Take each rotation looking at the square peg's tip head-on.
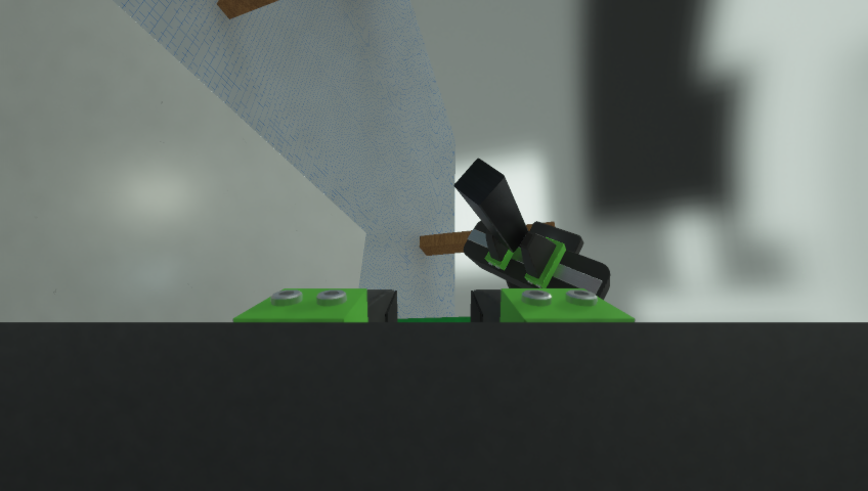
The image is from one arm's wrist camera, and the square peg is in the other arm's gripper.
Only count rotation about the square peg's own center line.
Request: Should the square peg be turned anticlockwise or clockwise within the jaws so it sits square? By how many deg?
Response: anticlockwise, 15°
